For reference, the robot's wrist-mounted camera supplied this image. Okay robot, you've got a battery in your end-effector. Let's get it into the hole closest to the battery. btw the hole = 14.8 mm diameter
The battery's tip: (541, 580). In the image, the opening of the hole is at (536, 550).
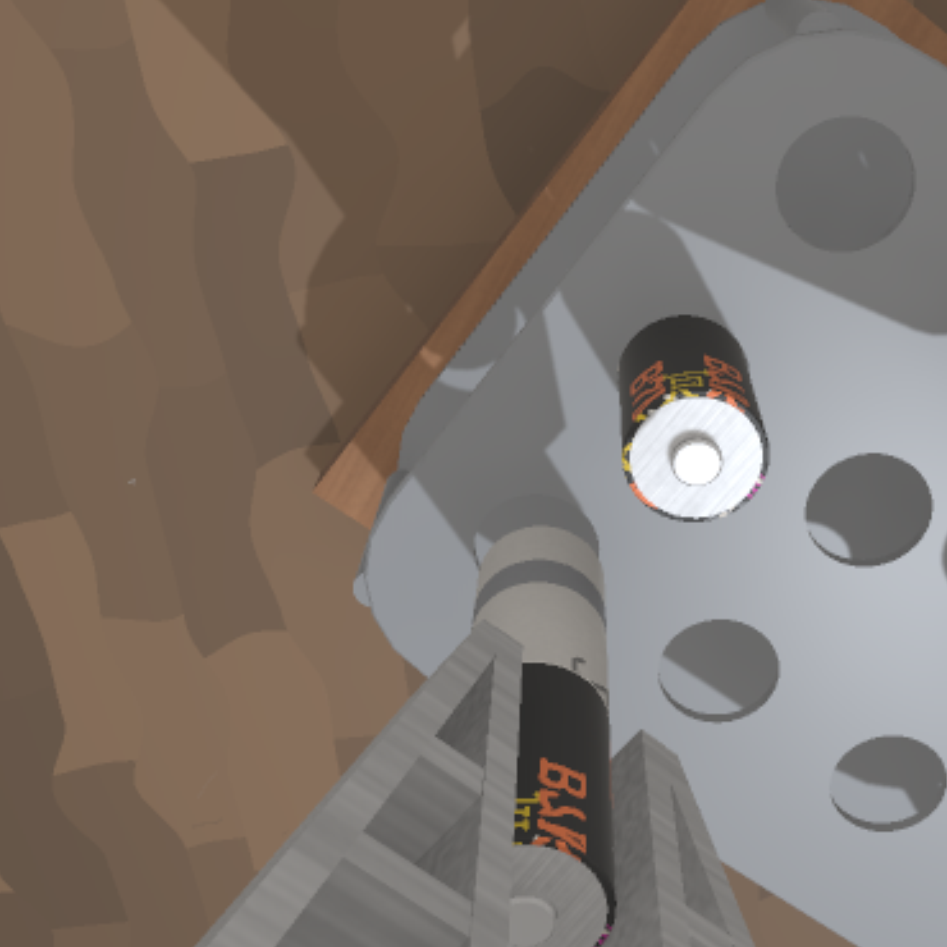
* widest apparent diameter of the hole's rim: 126 px
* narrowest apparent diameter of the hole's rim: 110 px
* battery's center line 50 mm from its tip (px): (525, 912)
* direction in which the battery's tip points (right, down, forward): [-0.01, -0.36, 0.93]
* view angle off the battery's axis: 31°
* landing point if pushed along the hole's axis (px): (543, 555)
